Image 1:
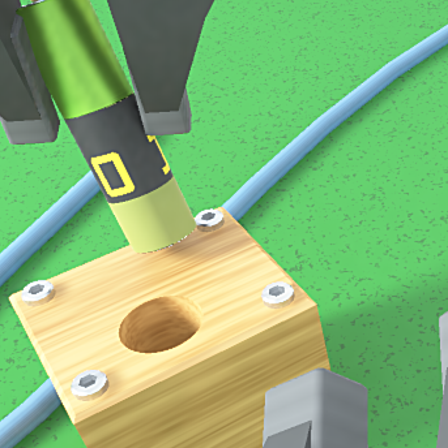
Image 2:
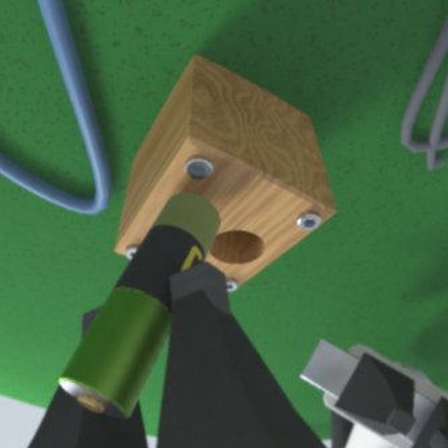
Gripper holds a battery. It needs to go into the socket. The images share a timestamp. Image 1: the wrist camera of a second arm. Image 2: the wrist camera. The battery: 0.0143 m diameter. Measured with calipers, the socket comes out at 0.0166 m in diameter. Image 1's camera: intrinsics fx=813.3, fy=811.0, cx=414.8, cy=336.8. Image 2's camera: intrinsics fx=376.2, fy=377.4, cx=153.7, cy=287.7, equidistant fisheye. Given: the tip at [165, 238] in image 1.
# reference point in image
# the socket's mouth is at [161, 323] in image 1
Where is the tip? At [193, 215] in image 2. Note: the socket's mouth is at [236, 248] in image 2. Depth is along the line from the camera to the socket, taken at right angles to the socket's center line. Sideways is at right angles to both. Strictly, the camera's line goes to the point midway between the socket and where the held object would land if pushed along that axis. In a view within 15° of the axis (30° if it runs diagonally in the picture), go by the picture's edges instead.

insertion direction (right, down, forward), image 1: [0.07, 0.72, 0.69]
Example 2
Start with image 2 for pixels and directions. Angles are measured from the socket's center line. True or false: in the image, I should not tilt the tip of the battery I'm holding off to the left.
False
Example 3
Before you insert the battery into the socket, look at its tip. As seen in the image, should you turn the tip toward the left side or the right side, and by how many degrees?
The left side, 17 degrees
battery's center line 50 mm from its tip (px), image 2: [92, 400]
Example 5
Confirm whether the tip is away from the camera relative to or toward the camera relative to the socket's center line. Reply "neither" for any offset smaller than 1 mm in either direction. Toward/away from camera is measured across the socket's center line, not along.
toward
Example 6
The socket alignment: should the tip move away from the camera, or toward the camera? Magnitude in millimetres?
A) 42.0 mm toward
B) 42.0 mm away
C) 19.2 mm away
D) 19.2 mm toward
C
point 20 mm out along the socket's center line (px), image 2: [237, 310]
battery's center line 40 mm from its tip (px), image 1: [72, 52]
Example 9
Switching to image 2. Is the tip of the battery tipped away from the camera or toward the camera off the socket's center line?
away
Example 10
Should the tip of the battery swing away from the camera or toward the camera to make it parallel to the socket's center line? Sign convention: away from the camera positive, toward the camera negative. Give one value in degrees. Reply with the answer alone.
-7
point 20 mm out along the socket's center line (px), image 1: [128, 243]
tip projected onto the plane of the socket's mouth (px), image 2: [194, 201]
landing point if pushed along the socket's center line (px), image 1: [171, 254]
